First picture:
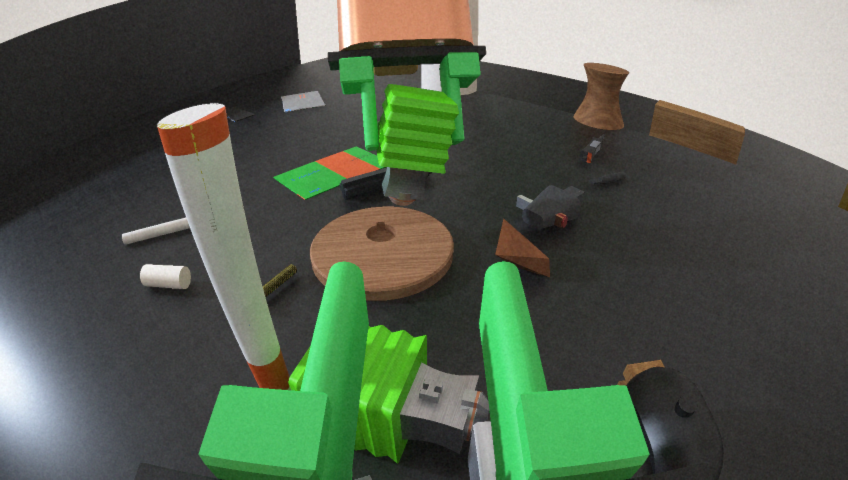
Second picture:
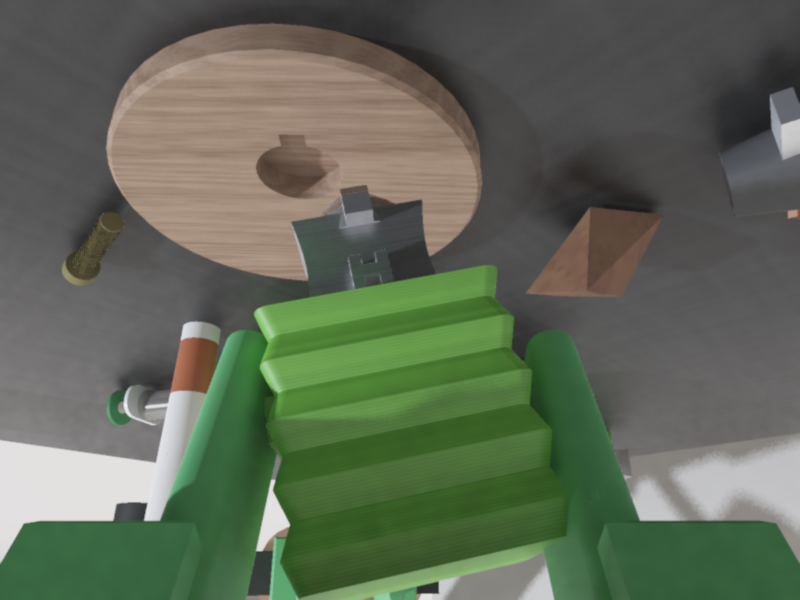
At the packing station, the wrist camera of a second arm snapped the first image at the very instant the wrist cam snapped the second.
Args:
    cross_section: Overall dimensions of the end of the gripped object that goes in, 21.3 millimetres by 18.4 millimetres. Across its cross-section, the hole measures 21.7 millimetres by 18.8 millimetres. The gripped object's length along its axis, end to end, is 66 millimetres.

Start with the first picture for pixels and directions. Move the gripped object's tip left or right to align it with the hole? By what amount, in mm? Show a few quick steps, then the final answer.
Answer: Tip at (400, 201), hole at (381, 232)
Gap along the axis ≈ 15.9 mm
Pushed straight in, it lands at (401, 223)
Its miss has a component of 20.8 px right
Scale that way ≈ 1.64 px/mm
Offset = 20.8 / 1.64 = 12.7 mm
So: 12.7 mm left
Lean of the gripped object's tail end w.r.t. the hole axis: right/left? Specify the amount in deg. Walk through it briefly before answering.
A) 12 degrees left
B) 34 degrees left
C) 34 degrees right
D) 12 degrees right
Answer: Tip at (400, 201)
50 mm back along its center line: (416, 121)
If it were straight, that would be at (397, 121)
The difference has a component of 18.4 px right
At about 1.82 px/mm, that's 18.4 / 1.82 = 10.1 mm
Its tail end leans asin(10.1 / 50) = 12° that way, so its tip points left
So: D
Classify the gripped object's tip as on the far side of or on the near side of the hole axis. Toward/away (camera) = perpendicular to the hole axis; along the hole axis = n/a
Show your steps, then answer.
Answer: The first picture: tip at (400, 201), hole at (381, 232)
The second picture: tip at (354, 212), hole at (299, 173)
Let g be the gap along the axis, d the offset away from the first picture's camera, and s the offset to the right in the first picture
s ≈ 12.7 mm
In the first picture it looks 18.0 mm out along the axis: 0.83 g + 0.55 d - 0.02 s = 18.0
In the second picture it looks 6.1 mm out along the axis: 0.79 g - 0.6 d - 0.09 s = 6.1
Solving: g = 16.0 mm, d = 9.0 mm
So: Far side
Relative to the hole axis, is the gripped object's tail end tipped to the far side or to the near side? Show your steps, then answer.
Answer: If it were straight, the gripped object would be seen about 61° from end-on
It's seen about 65° from end-on
Its tail end leans 65 - 61 = 4° to the far side, so its tip points to the near side
So: Far side
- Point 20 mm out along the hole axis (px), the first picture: (379, 203)
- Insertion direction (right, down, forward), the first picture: [0.01, 0.82, 0.57]
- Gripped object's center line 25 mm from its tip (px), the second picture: (378, 324)
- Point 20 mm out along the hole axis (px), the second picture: (292, 252)
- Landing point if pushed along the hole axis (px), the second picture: (357, 148)
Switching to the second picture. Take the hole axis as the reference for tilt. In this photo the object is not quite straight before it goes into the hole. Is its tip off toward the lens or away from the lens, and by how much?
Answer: Away from the lens, 5°
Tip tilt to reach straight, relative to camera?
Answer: 5° toward the camera.
